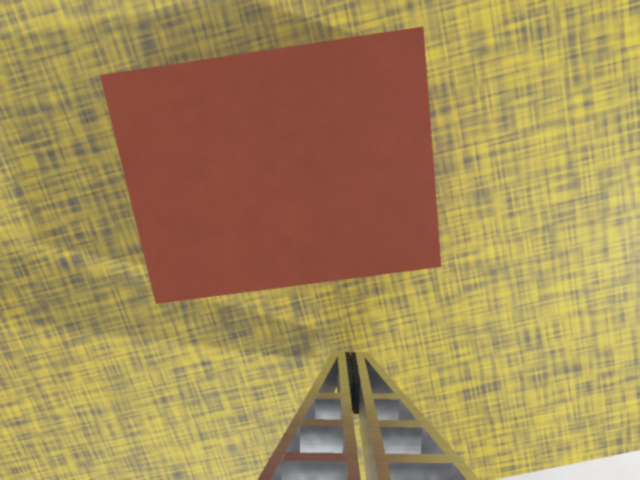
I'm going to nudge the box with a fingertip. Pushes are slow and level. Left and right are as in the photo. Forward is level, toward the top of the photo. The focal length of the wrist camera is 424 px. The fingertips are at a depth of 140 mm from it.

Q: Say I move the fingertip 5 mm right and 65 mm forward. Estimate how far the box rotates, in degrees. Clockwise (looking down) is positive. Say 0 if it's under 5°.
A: -31

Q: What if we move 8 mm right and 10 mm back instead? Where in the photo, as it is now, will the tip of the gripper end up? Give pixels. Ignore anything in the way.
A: [372, 392]

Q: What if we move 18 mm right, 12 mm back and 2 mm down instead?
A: [402, 394]
